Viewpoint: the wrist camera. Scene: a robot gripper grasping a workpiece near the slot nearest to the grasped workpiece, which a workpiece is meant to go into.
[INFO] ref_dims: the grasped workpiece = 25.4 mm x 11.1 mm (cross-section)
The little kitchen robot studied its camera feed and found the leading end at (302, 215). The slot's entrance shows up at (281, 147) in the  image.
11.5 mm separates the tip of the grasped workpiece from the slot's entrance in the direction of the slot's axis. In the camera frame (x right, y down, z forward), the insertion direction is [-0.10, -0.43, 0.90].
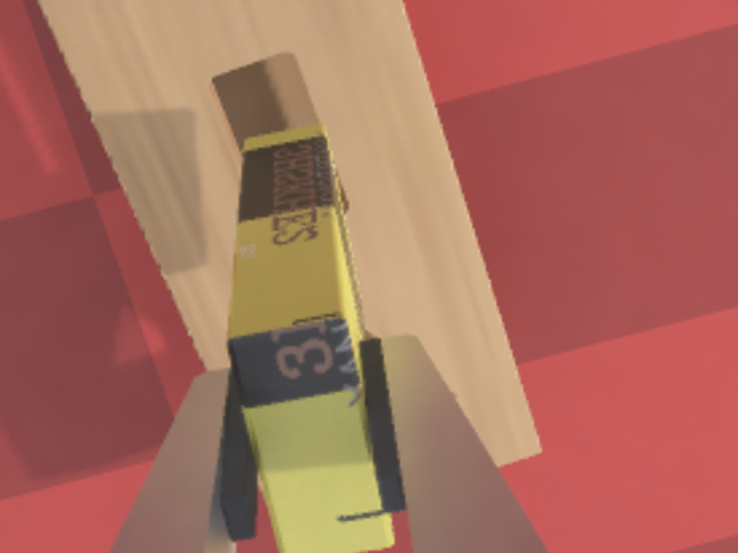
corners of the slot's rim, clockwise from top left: (205, 79), (292, 48), (351, 211), (270, 240)
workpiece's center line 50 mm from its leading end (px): (311, 408)
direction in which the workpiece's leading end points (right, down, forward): [-0.02, -0.36, 0.93]
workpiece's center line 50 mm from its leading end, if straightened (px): (352, 440)
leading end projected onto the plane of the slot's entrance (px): (295, 180)

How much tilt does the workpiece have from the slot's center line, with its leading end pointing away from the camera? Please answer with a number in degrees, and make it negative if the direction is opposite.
+5

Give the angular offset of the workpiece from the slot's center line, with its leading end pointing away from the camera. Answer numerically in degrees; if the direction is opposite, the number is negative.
+5

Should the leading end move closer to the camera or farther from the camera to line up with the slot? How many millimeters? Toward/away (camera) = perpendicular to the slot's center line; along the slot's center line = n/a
closer, 5.5 mm

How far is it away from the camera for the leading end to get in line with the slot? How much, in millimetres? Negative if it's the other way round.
-5.5

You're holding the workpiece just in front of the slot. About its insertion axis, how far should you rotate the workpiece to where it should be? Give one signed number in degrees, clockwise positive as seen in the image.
-7°

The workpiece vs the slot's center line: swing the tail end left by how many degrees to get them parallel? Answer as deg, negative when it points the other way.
-4

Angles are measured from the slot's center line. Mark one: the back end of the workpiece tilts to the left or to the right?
left
